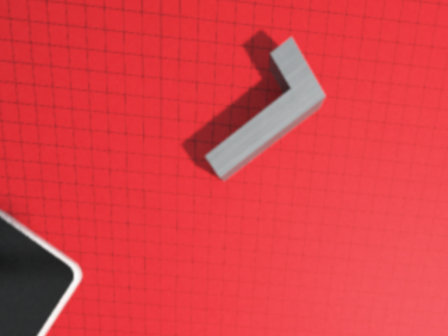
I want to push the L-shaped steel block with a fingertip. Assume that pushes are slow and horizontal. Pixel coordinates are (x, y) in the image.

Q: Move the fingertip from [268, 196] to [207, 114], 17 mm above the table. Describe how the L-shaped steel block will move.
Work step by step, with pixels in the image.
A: In the image, it goes mostly up.
The center of mass is at [269, 118].
The push's line passes left of the center of mass.
Pushing up, left of the center of mass, turns it clockwise.
Answer: It slides, and turns clockwise by about 40° (seen from above).
